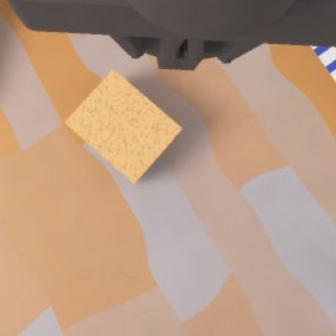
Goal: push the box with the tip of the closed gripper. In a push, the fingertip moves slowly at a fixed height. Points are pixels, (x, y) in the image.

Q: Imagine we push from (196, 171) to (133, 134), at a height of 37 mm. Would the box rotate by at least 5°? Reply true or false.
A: false
